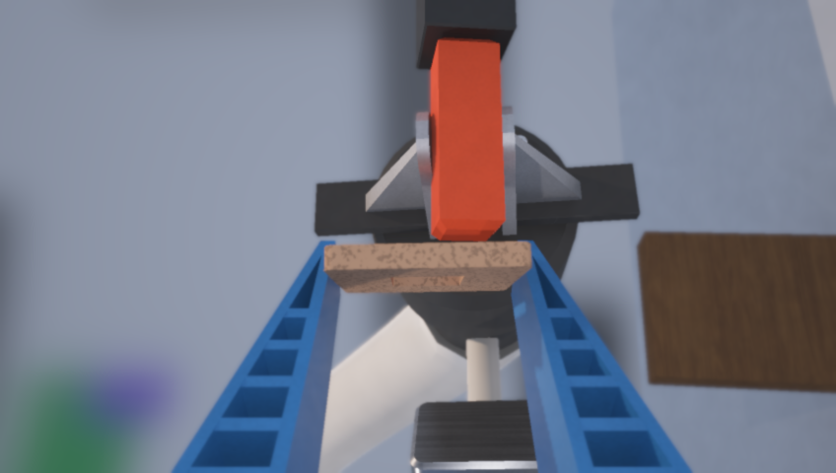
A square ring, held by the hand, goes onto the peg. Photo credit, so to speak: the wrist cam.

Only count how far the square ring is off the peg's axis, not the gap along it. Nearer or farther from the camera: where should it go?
farther
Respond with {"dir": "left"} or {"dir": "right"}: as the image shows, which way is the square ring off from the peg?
{"dir": "left"}
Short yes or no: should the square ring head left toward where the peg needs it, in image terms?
No
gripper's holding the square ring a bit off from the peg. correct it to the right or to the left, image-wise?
to the right
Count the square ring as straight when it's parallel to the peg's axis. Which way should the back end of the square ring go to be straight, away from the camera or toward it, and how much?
Toward the camera, 2 degrees.
